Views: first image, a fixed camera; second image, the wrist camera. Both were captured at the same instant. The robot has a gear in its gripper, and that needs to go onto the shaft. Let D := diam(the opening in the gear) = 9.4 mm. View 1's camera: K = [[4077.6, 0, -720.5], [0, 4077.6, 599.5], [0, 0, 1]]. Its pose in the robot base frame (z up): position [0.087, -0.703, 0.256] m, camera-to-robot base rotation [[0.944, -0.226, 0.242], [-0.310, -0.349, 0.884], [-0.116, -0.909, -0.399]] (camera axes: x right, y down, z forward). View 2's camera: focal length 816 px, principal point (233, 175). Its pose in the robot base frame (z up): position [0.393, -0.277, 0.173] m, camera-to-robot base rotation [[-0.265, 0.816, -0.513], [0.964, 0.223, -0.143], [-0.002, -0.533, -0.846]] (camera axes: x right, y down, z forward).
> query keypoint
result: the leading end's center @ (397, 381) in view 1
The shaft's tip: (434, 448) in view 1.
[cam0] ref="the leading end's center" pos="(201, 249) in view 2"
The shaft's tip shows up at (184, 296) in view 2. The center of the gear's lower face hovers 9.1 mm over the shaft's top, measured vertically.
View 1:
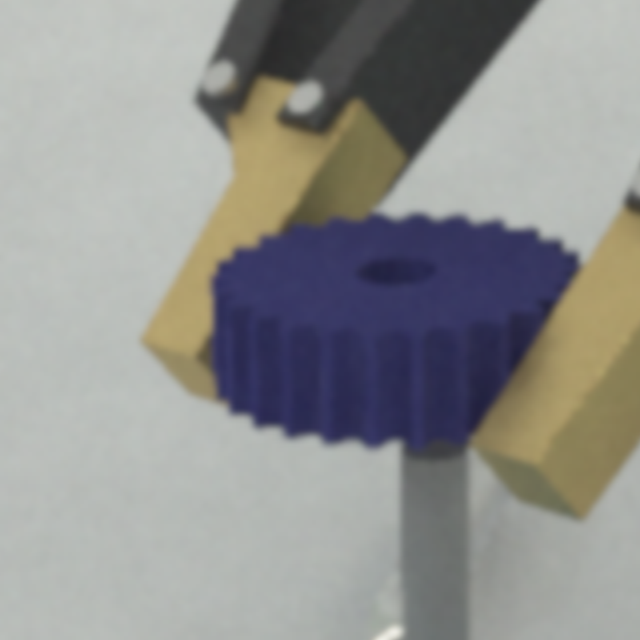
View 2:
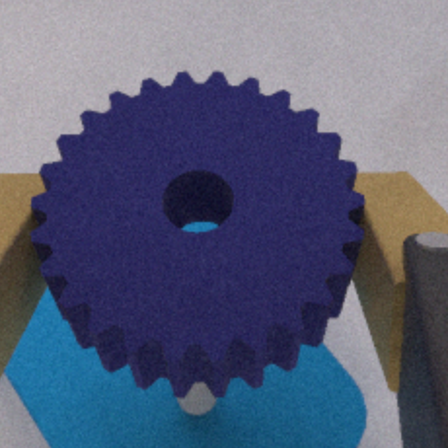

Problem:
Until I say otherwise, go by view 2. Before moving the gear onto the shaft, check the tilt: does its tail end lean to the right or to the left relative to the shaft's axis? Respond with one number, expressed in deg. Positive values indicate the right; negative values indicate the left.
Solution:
0
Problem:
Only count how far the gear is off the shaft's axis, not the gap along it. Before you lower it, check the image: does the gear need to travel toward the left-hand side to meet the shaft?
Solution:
Yes
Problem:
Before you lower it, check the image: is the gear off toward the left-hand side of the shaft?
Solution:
No
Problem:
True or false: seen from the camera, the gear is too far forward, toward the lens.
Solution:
False
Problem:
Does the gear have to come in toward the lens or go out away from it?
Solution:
in
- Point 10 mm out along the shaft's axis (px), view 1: (434, 372)
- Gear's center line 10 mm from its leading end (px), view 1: (396, 304)
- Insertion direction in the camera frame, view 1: [0.12, 0.91, 0.40]
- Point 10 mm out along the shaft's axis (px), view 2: (180, 267)
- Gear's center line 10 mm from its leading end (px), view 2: (199, 216)
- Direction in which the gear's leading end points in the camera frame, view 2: [0.00, 0.53, 0.85]
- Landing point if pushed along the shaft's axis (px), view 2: (203, 276)
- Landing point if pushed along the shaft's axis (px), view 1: (397, 450)
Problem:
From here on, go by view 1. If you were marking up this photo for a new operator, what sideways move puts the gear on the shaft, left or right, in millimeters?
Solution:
Right, 4.4 mm
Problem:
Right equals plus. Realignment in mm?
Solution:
4.4 mm
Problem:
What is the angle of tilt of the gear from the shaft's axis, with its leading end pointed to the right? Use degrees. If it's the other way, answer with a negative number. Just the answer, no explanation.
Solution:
0
